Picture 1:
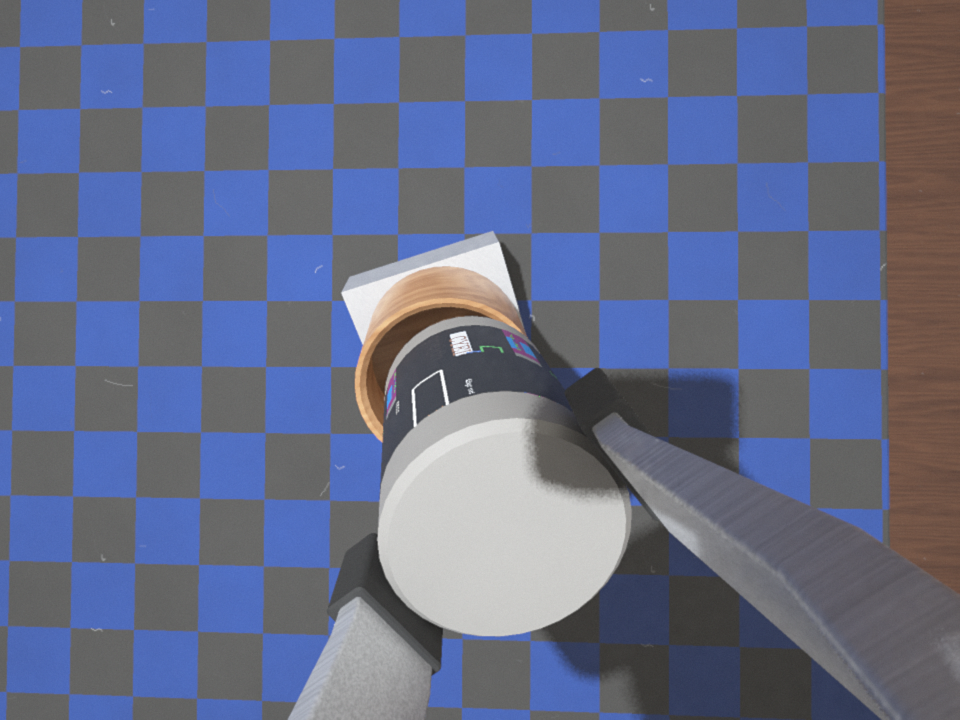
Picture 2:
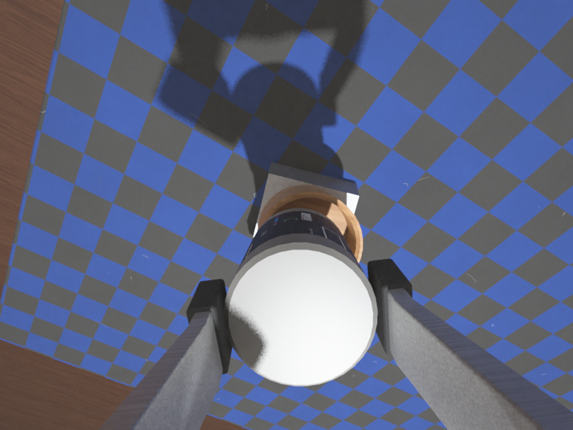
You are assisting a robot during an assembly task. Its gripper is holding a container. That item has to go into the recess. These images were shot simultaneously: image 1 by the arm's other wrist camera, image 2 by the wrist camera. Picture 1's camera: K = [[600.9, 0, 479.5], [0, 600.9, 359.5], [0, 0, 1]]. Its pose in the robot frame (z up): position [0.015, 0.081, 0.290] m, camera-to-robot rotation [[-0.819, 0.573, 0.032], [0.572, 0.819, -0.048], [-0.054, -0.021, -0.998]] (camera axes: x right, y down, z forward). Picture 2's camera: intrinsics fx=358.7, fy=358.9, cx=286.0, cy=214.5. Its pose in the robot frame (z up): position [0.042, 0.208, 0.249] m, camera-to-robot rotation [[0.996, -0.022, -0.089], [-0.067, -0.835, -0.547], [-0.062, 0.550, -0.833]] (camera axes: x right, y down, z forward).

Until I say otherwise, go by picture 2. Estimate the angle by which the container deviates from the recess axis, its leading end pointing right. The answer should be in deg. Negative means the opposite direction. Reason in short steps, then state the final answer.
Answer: Leading end at (298, 255)
50 mm back along its center line: (299, 288)
If it were straight, that would be at (307, 288)
The difference has a component of 7.7 px left
At about 2.35 px/mm, that's 7.7 / 2.35 = 3.3 mm
Its back end leans asin(3.3 / 50) = 4° that way, so its leading end points right
Final answer: 4

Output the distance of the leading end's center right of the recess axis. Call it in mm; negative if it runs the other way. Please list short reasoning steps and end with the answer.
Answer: Leading end at (298, 255), recess at (309, 245)
Gap along the axis ≈ 16.8 mm
Pushed straight in, it lands at (296, 247)
Its miss has a component of 12.7 px left
Scale that way ≈ 1.64 px/mm
Offset = 12.7 / 1.64 = 7.7 mm
Final answer: -7.7
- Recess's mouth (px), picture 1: (448, 386)
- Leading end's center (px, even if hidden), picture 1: (468, 393)
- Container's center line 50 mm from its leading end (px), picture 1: (489, 470)
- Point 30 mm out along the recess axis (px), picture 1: (450, 426)
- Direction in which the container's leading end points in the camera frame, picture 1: [-0.13, -0.34, 0.93]
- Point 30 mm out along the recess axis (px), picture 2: (315, 260)
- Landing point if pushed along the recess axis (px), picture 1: (465, 373)

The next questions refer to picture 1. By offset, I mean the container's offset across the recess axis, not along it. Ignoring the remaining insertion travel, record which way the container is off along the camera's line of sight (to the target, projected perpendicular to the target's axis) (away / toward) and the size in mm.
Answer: Toward, 4.4 mm

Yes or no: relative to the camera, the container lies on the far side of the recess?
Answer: No
